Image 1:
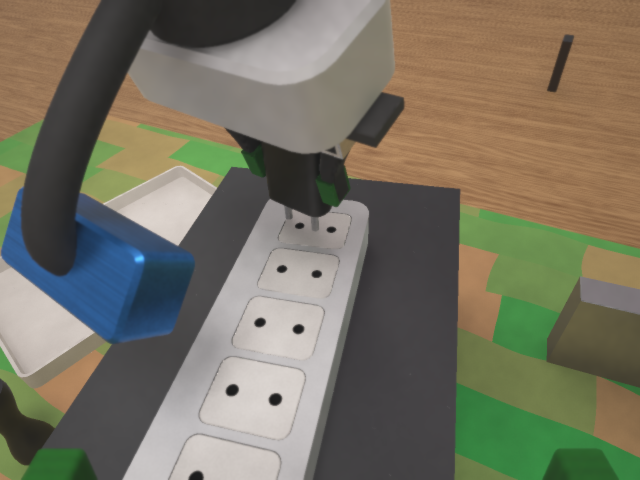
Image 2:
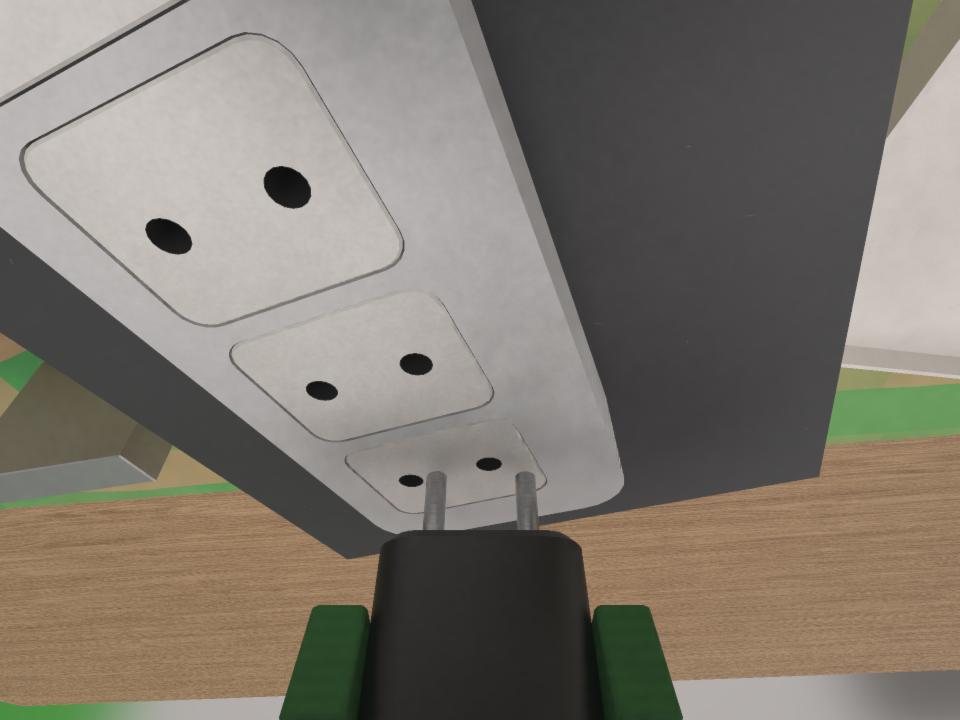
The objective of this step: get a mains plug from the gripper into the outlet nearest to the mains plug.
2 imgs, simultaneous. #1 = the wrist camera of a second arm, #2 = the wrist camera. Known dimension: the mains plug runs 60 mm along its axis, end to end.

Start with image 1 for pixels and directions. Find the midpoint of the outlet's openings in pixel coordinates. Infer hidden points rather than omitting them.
x=315, y=227
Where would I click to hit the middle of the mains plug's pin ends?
x=302, y=223
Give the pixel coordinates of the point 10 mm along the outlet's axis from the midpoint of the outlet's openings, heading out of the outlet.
x=314, y=214
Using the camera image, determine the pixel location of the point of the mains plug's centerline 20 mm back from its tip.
x=299, y=196
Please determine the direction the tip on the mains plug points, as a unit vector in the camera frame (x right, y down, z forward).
[0.04, 0.72, 0.69]
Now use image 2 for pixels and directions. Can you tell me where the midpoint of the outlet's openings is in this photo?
x=449, y=472
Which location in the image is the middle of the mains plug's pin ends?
x=480, y=474
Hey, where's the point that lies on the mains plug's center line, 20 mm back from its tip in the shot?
x=480, y=568
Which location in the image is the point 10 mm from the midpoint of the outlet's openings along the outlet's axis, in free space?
x=447, y=514
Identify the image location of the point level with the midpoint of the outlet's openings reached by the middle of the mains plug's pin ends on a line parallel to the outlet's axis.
x=480, y=465
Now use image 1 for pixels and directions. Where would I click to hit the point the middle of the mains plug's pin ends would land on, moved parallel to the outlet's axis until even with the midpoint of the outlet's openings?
x=302, y=226
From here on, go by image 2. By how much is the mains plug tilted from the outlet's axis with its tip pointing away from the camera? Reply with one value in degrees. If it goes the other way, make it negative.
0
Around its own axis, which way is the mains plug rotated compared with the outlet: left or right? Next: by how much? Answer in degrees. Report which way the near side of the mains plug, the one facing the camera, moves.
21° right
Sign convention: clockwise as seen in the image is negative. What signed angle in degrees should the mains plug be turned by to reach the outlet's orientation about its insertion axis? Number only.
21
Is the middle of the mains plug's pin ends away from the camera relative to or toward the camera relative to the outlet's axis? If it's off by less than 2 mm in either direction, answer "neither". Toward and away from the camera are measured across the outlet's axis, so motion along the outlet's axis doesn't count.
toward
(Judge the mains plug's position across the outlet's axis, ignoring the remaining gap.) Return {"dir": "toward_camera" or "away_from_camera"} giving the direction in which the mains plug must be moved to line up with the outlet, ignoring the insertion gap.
{"dir": "away_from_camera"}
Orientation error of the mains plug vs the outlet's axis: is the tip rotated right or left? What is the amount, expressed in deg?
1° right
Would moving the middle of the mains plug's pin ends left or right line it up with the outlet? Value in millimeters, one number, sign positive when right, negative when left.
-7
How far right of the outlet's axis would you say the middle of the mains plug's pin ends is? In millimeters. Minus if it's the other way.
+7
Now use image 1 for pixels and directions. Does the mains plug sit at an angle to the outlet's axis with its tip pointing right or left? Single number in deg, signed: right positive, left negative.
0
